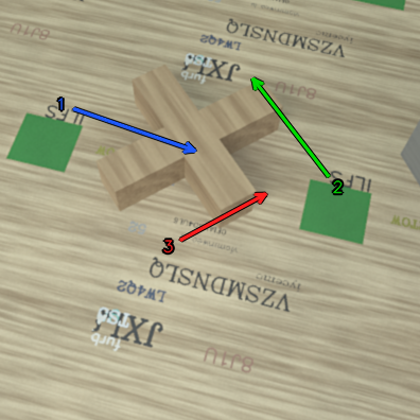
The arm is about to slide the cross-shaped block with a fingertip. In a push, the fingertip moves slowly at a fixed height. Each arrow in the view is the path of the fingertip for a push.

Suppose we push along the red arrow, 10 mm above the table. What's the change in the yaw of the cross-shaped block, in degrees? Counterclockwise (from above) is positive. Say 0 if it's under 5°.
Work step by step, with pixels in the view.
The push goes from (181, 239) to (265, 194).
In the view, it goes mostly right.
The center of mass is at (191, 144).
The push's line passes below the center of mass.
Pushing right, below the center of mass, turns it counterclockwise.
Answer: 33
